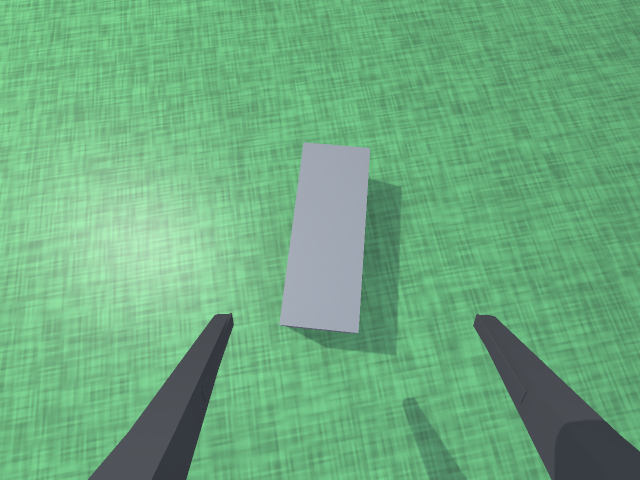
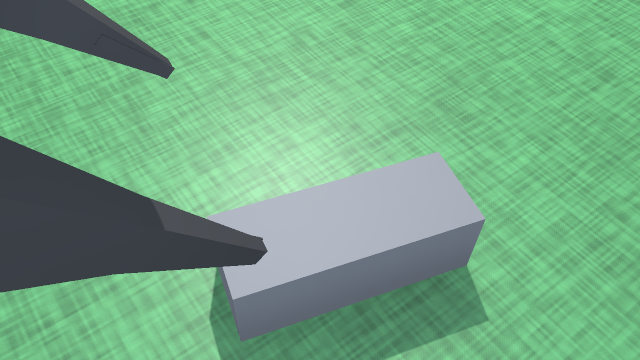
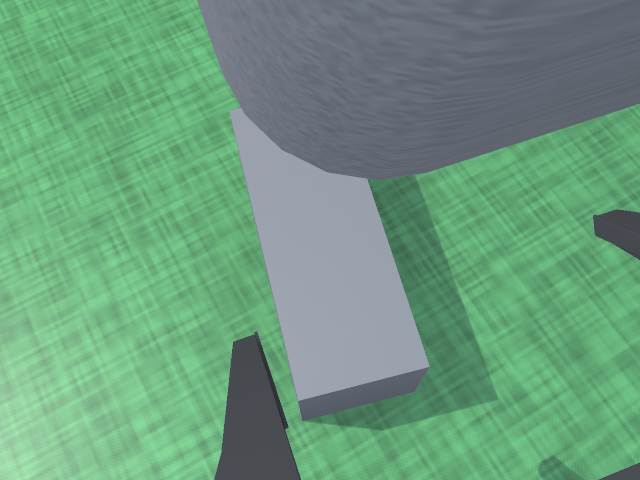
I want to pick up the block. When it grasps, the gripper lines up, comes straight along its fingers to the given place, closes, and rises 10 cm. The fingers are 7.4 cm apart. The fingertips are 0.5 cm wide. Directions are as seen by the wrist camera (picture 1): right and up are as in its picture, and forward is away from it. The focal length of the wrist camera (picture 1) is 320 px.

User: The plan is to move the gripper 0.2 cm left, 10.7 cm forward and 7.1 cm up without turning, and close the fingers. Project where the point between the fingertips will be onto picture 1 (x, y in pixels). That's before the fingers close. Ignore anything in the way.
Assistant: [333, 166]

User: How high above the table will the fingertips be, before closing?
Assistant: 2.7 cm

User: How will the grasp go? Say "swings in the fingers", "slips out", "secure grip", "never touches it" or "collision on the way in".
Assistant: secure grip

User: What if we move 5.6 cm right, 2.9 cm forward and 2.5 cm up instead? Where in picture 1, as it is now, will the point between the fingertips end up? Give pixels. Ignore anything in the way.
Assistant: [486, 239]

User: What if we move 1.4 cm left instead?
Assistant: [307, 319]

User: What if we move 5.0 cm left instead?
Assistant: [191, 319]

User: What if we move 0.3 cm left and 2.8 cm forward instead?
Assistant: [337, 301]

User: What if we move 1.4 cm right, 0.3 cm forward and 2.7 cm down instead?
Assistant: [395, 402]

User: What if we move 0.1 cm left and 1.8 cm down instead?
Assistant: [349, 376]

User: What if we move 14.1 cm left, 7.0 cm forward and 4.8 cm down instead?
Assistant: [70, 376]

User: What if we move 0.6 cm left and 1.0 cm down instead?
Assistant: [333, 351]
